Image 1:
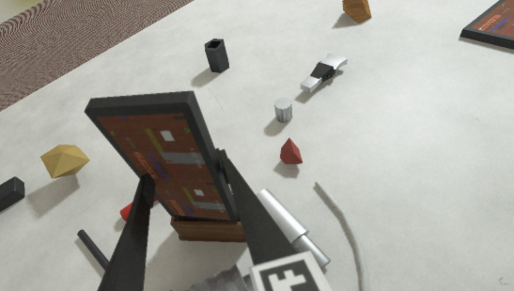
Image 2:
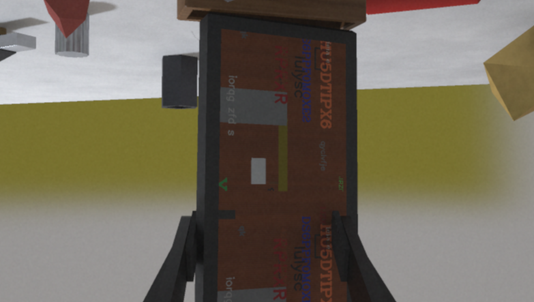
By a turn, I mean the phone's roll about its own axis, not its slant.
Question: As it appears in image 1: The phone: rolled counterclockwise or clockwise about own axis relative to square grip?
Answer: clockwise
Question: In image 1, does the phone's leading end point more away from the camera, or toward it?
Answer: away
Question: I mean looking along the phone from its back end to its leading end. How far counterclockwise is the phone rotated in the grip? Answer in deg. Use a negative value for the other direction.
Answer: -22
